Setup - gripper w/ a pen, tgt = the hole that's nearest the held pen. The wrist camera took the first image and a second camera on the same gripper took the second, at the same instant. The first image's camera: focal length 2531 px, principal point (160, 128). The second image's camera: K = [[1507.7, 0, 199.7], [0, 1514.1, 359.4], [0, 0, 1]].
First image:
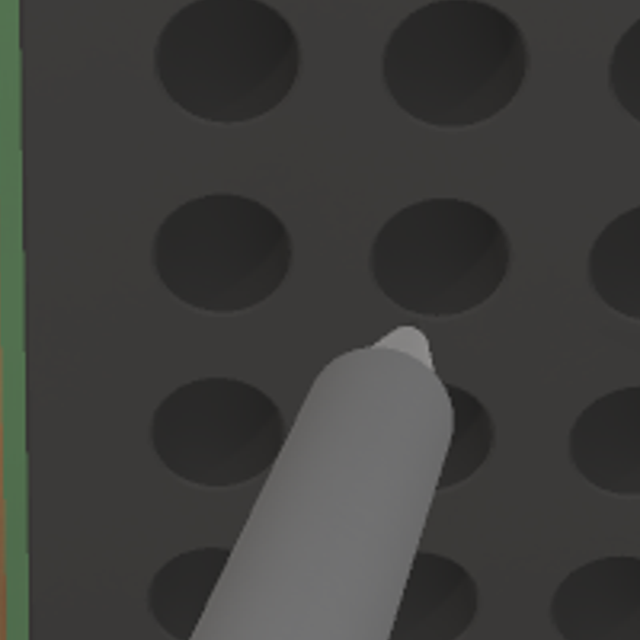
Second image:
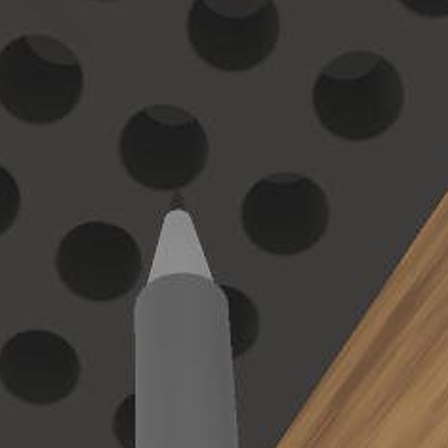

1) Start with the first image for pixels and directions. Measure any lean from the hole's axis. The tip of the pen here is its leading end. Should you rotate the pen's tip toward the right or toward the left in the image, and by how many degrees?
Toward the left, 9°
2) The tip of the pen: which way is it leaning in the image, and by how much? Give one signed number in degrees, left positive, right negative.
-9°
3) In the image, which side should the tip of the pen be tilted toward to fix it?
Left
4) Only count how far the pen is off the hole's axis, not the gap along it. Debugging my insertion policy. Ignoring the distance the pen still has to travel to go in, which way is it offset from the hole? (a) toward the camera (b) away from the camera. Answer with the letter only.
a
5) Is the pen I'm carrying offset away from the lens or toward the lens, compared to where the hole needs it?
It's offset toward the lens.
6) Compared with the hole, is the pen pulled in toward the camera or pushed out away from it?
Pulled in
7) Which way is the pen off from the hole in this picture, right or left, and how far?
Left, 2.7 mm
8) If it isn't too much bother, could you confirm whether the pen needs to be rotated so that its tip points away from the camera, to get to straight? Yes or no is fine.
No
